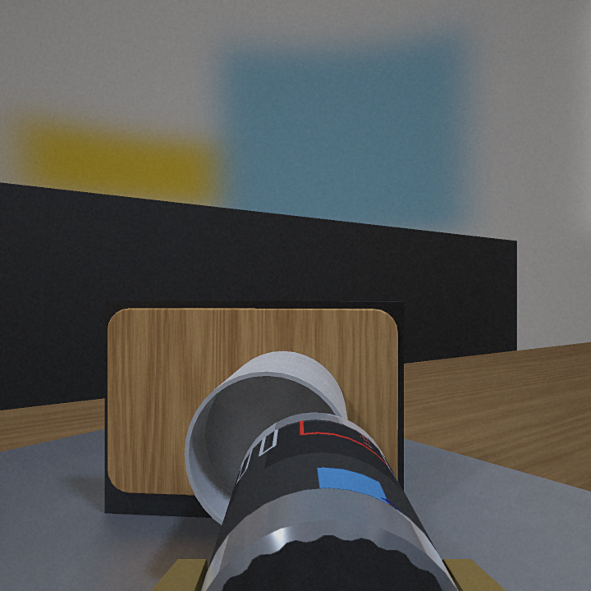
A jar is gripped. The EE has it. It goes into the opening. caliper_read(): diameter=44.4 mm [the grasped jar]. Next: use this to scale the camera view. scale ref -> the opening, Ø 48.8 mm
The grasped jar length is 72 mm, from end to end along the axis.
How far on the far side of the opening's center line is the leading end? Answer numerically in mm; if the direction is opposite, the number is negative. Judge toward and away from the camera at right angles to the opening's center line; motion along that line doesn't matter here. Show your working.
Leading end at (314, 486), opening at (267, 456)
Gap along the axis ≈ 2.9 mm
Pushed straight in, it lands at (314, 481)
Its miss has a component of 13.3 px away from the camera
Scale that way ≈ 3.3 px/mm
Offset = 13.3 / 3.3 = 4.0 mm
Answer: 4.0

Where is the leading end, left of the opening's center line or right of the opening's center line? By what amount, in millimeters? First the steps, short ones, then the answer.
Leading end at (314, 486), opening at (267, 456)
Gap along the axis ≈ 2.9 mm
Pushed straight in, it lands at (314, 481)
Its miss has a component of 51.3 px right
Scale that way ≈ 3.34 px/mm
Offset = 51.3 / 3.34 = 15.4 mm
Answer: right, 15.4 mm

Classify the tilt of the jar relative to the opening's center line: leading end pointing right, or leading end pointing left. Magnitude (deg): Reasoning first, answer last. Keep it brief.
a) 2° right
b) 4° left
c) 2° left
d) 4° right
Leading end at (314, 486)
30 mm back along its center line: (320, 550)
If it were straight, that would be at (309, 550)
The difference has a component of 10.6 px right
At about 4.63 px/mm, that's 10.6 / 4.63 = 2.3 mm
Its back end leans asin(2.3 / 30) = 4° that way, so its leading end points left
Answer: b

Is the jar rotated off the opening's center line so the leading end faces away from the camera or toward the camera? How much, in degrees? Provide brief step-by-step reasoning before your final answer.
If it were straight, the jar would be seen about 25° from end-on
It's seen about 25° from end-on
Its back end leans 25 - 25 = 0°
Answer: 0°

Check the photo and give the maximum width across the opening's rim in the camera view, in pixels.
163 px

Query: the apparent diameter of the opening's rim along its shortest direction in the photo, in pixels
157 px

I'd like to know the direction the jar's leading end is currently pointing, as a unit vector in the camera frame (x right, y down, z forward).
[0.00, 0.00, 1.00]

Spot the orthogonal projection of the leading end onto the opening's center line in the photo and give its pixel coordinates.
(265, 460)
